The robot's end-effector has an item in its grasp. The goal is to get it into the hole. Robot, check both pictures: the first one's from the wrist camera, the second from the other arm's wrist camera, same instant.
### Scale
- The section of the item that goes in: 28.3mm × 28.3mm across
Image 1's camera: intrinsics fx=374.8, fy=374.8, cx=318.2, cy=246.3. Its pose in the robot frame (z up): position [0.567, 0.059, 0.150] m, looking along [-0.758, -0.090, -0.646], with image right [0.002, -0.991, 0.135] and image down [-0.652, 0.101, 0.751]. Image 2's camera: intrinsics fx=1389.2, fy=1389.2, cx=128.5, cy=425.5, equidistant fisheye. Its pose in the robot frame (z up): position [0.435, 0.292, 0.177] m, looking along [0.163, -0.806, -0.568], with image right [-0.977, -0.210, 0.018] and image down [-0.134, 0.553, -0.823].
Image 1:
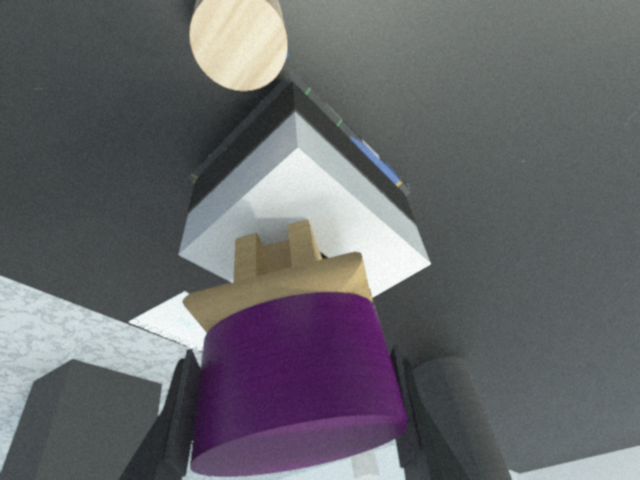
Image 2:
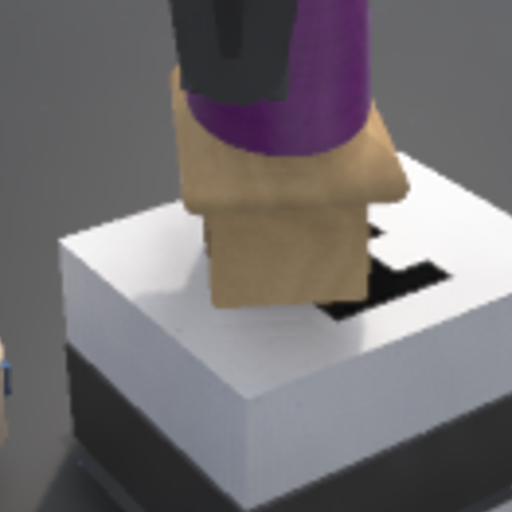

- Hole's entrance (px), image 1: x=297, y=270
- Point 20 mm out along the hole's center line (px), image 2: x=354, y=173
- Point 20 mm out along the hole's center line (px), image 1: x=299, y=309
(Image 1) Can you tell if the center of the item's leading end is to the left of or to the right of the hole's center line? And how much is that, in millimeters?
5.7 mm left
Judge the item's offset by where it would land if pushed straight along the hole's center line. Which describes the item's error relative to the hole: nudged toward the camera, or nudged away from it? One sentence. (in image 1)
It's nudged toward the camera.
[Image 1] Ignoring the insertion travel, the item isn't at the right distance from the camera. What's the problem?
It's too close to the camera.
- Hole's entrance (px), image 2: x=351, y=266
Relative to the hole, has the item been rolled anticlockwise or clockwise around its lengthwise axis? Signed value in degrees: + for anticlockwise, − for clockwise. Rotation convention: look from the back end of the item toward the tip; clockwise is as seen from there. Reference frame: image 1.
-30
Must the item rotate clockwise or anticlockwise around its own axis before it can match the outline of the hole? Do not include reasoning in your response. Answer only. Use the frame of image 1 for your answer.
Anticlockwise
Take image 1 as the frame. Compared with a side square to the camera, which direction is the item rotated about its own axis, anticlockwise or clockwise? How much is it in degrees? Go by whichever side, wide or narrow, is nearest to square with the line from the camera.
14° anticlockwise
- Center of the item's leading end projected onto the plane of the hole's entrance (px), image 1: x=282, y=250
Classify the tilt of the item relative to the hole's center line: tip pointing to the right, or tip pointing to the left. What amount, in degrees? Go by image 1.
3° left
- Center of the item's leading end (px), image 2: x=282, y=270
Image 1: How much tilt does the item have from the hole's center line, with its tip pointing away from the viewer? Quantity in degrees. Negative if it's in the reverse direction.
2
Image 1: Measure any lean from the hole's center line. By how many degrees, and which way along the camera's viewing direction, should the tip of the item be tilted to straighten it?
2° toward the camera
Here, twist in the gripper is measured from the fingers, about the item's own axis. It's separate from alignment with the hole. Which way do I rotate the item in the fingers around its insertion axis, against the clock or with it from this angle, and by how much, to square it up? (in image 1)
With the clock, 15°
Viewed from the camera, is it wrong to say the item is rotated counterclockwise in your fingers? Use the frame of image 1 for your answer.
No
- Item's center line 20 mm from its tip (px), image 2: x=279, y=173
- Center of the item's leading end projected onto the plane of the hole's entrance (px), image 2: x=282, y=275
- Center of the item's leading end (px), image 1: x=282, y=252
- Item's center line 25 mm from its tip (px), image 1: x=287, y=302
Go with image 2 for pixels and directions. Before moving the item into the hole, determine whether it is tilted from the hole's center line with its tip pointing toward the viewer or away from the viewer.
Toward
